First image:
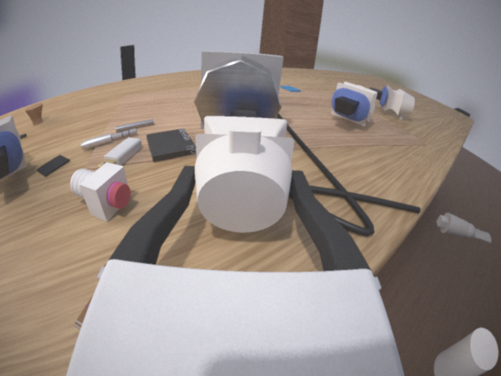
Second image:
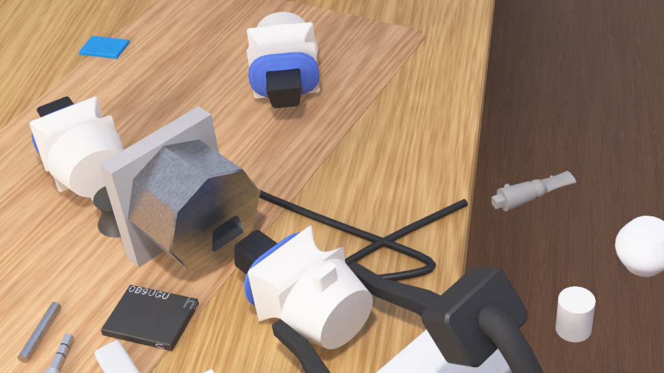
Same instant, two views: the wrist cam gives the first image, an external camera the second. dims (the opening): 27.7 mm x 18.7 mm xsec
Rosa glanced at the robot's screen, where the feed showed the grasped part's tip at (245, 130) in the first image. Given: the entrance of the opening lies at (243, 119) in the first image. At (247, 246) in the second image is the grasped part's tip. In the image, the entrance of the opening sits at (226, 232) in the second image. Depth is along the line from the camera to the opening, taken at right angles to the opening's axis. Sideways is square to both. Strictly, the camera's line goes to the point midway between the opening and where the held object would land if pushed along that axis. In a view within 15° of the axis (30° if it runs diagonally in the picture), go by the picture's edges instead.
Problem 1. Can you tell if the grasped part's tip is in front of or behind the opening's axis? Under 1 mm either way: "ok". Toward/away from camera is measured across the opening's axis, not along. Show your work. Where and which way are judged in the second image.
The second image: tip at (247, 246), opening at (226, 232)
The first image: tip at (245, 130), opening at (243, 119)
Let g be the gap along the axis, d the offset away from the second image's camera, and s the offset downward in the second image
s ≈ -1.1 mm
In the second image it looks 16.5 mm out along the axis: 0.78 g + 0.63 d = 16.5
In the first image it looks 8.5 mm out along the axis: 0.34 g + 0.82 d + 0.46 s = 8.5
Solving: g = 18.5 mm, d = 3.3 mm
Final answer: Behind

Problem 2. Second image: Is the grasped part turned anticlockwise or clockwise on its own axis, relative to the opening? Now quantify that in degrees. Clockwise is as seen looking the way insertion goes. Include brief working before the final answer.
Across its tip, its midline runs from (233, 256) to (262, 235)
Matched to the opening, that would run from (233, 256) to (262, 236)
So it's rolled about 2° anticlockwise
Final answer: Anticlockwise, 2 degrees

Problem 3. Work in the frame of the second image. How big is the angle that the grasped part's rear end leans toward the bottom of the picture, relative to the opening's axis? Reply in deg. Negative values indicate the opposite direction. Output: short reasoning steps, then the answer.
Tip at (247, 246)
50 mm back along its center line: (298, 283)
If it were straight, that would be at (298, 283)
The difference has a component of 0.0 px toward the bottom of the picture
At about 1.58 px/mm, that's 0.0 / 1.58 = 0.0 mm
Its rear end leans asin(0.0 / 50) = 0° that way
Final answer: 0
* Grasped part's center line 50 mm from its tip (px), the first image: (243, 159)
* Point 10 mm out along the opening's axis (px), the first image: (242, 123)
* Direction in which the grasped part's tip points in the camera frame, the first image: [0.00, -0.59, 0.81]
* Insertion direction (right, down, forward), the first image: [0.00, -0.59, 0.81]
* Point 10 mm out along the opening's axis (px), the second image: (236, 239)
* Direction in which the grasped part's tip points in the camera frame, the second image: [-0.68, -0.44, 0.58]
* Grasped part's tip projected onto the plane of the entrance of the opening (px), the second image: (230, 232)
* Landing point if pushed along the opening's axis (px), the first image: (245, 122)

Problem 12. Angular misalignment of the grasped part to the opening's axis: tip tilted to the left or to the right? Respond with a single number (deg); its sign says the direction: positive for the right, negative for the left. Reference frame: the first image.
0
